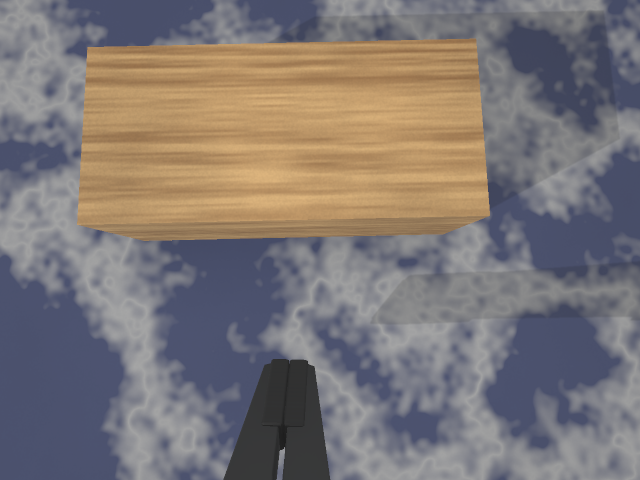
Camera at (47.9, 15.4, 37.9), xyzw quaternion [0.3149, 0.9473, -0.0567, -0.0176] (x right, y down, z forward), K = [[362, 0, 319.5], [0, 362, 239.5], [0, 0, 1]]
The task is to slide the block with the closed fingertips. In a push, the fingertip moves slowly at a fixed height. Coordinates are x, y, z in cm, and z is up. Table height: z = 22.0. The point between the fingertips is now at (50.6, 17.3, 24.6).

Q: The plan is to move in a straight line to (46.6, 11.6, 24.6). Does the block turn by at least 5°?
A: No.

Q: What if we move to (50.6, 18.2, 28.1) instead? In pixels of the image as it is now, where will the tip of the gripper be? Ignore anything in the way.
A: (301, 437)

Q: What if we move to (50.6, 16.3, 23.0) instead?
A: (280, 343)

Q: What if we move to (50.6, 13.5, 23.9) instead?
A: (234, 286)

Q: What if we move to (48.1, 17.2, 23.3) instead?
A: (342, 323)
